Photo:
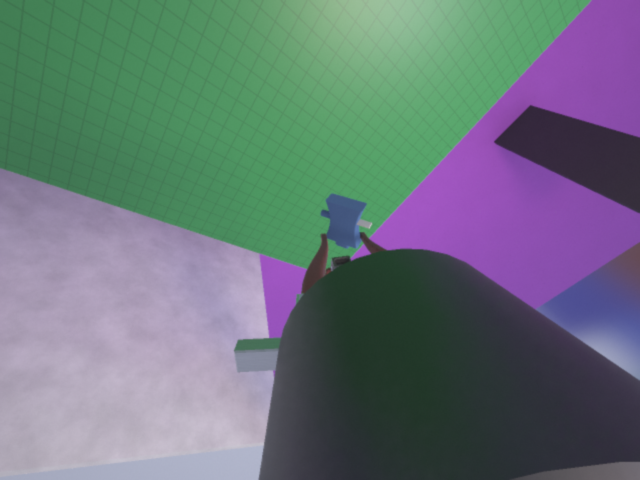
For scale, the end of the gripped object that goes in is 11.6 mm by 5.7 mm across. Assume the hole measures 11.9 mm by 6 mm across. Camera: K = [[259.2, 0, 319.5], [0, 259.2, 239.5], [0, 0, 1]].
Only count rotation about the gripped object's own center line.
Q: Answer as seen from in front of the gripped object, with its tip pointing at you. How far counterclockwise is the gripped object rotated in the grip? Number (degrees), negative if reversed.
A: 31
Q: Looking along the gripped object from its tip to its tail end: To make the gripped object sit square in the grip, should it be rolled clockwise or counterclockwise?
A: Clockwise
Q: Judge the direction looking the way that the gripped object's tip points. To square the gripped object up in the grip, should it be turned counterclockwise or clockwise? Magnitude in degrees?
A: Counterclockwise, 31°
